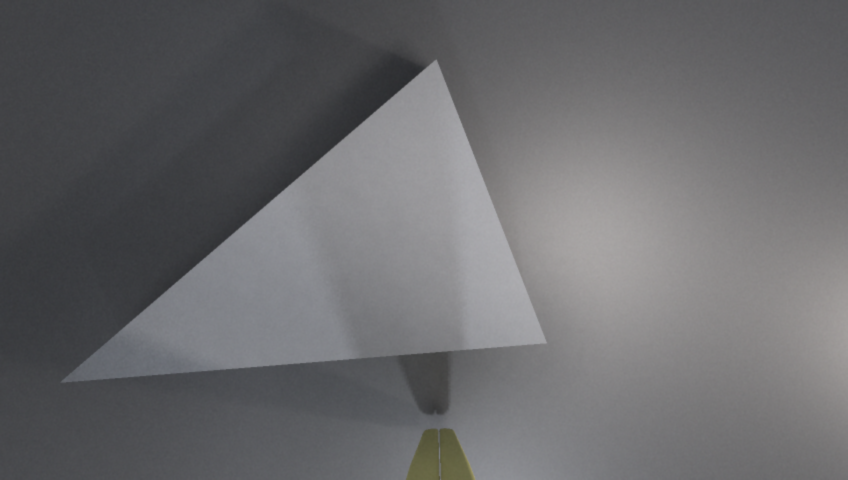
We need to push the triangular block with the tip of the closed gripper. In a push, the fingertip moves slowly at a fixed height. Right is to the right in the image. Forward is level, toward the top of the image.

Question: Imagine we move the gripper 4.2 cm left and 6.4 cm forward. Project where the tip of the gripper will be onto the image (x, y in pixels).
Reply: (247, 165)

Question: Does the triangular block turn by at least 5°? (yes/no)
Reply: yes
